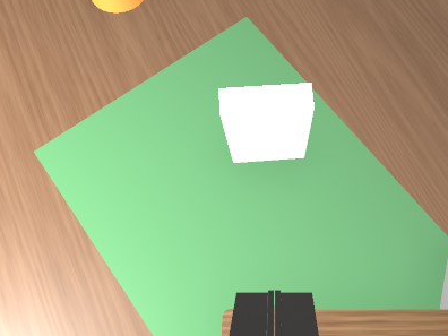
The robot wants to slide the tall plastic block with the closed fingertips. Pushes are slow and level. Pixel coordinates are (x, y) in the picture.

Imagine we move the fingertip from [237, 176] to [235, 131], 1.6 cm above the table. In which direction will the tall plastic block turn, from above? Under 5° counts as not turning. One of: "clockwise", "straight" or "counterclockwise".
clockwise
